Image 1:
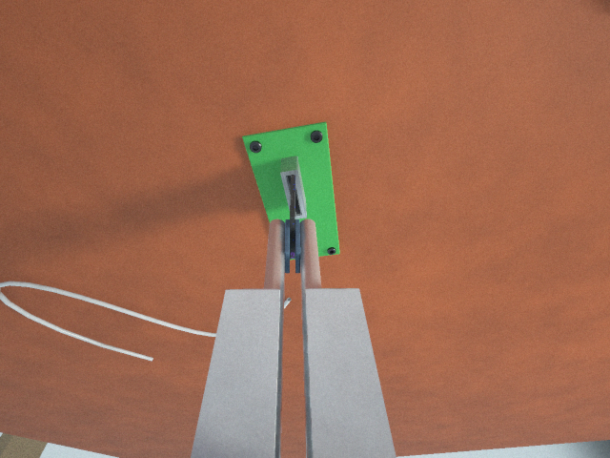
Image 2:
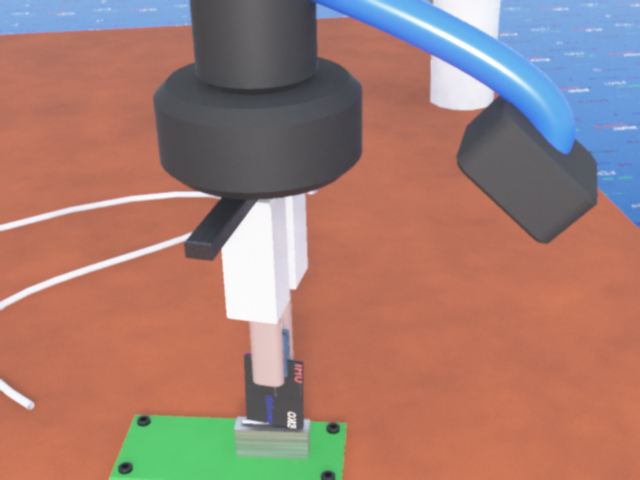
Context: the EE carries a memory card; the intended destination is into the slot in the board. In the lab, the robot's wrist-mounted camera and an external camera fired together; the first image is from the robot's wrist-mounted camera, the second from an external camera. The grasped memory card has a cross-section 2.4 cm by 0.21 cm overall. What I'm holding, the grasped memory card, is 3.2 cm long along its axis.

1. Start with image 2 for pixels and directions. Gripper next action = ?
Turn the memory card 10 degrees counterclockwise, as seen from its rear end. Shift the memory card 1.2 mm left. Then push it straight in.
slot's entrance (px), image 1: (294, 196)
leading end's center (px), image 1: (293, 195)
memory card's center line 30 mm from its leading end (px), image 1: (292, 236)
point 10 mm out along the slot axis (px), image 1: (294, 208)
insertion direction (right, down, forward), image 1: [-0.01, -0.66, 0.75]
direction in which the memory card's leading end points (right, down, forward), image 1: [0.00, -0.65, 0.76]
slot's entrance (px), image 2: (272, 424)
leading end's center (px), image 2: (275, 423)
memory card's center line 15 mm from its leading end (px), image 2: (274, 393)
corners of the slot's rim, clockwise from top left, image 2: (243, 421), (302, 423), (301, 427), (242, 425)
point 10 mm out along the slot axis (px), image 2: (271, 404)
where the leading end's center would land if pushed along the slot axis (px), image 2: (275, 424)
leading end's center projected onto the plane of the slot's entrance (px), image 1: (293, 194)
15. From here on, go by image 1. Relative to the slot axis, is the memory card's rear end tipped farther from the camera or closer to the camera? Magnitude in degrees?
closer, 1 degree
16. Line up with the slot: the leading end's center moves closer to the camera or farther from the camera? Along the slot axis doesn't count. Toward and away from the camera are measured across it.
farther
